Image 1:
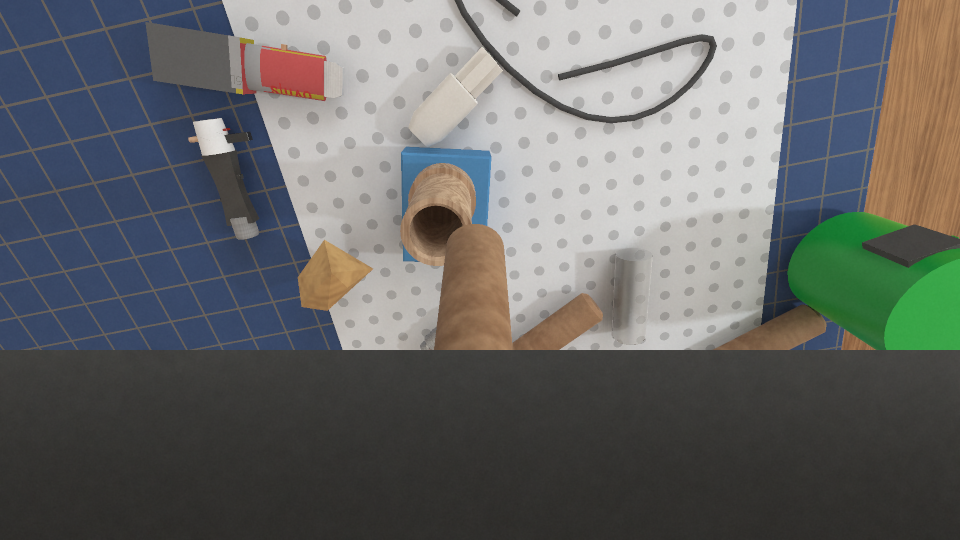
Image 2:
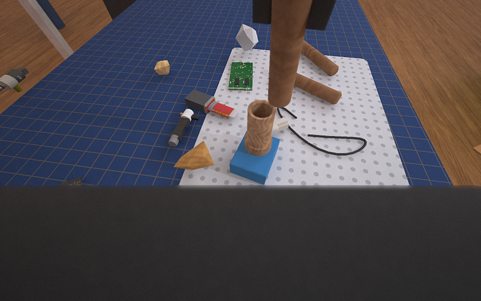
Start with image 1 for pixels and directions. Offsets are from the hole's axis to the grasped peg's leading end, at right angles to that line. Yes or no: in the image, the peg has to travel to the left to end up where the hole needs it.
Yes

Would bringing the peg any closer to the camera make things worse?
Yes

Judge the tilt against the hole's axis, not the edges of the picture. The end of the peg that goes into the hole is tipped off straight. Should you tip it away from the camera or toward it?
away

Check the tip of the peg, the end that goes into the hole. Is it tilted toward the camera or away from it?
Toward the camera

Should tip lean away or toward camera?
away
